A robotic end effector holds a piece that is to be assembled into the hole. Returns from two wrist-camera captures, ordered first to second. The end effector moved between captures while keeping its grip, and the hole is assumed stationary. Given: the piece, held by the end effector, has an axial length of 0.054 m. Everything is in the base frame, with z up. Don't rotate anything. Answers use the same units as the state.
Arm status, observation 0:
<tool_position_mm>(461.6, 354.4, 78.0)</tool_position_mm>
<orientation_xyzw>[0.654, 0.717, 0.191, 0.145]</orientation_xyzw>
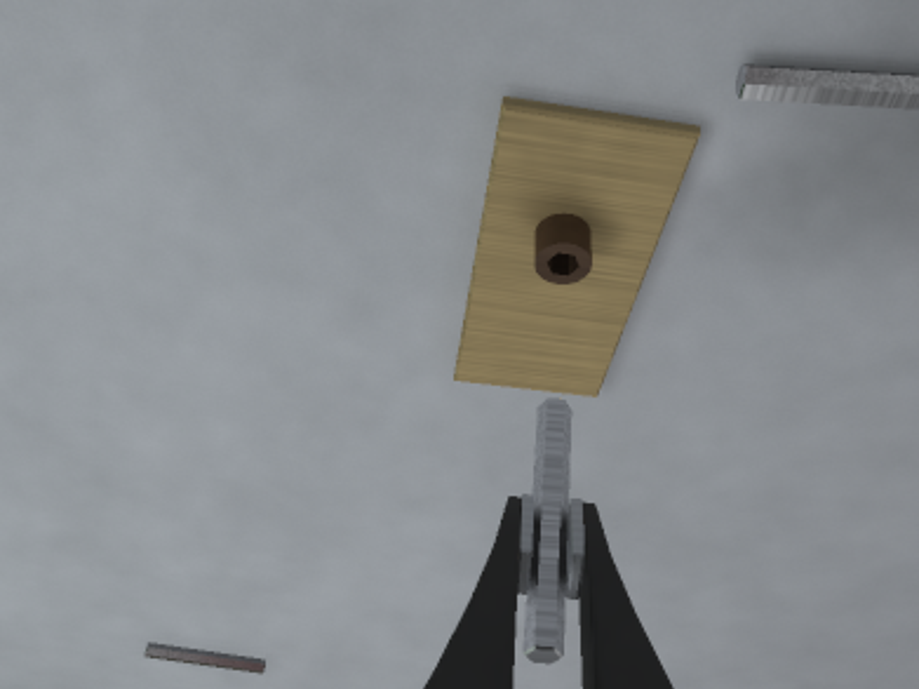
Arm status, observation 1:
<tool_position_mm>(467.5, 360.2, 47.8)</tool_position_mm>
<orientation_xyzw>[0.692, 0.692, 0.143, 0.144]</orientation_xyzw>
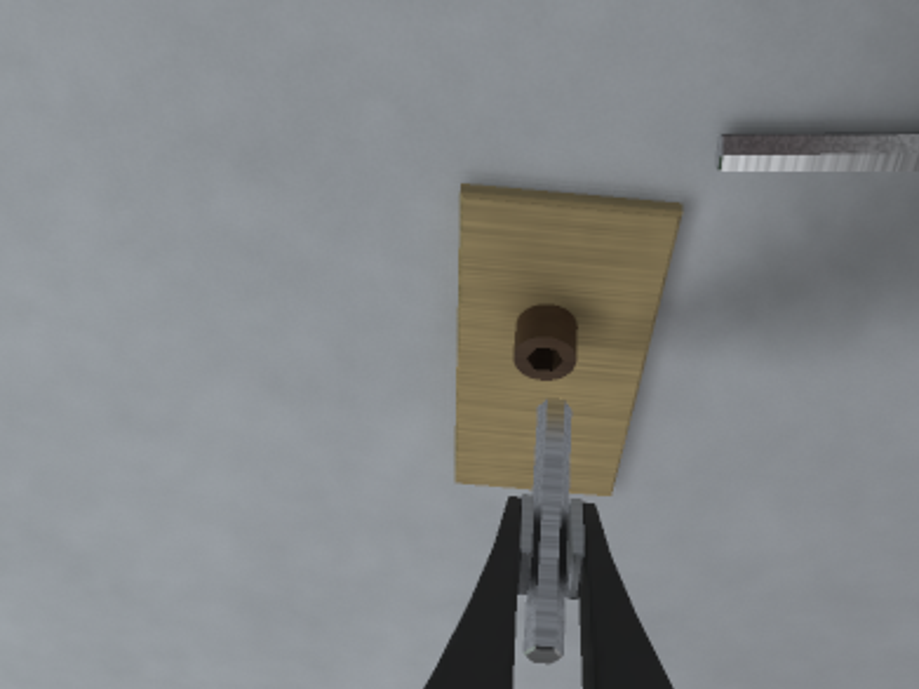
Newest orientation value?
[0.692, 0.692, 0.143, 0.144]
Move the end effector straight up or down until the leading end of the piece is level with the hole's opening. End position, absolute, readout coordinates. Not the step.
(467.5, 360.2, 38.8)
